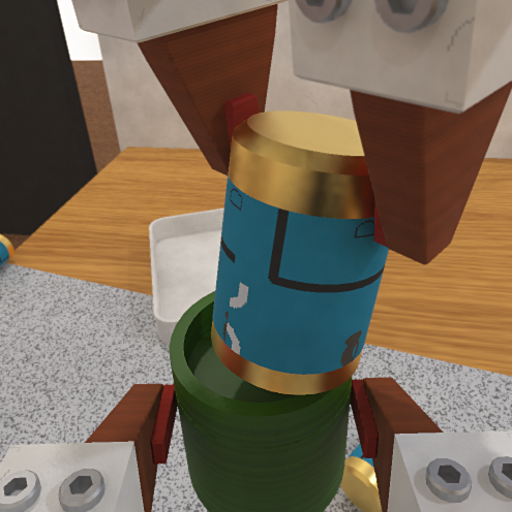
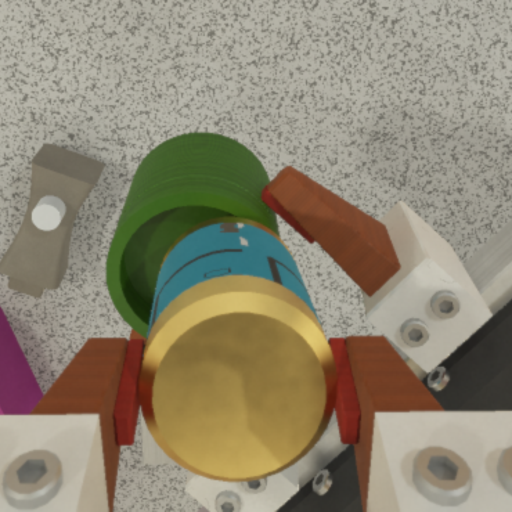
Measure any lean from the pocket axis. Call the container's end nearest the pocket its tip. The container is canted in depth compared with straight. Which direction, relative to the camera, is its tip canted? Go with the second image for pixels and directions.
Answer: Away from the camera
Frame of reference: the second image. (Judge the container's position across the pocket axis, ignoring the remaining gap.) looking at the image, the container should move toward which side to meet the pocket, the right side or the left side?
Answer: the left side
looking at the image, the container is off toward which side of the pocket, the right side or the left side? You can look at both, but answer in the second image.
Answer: the right side
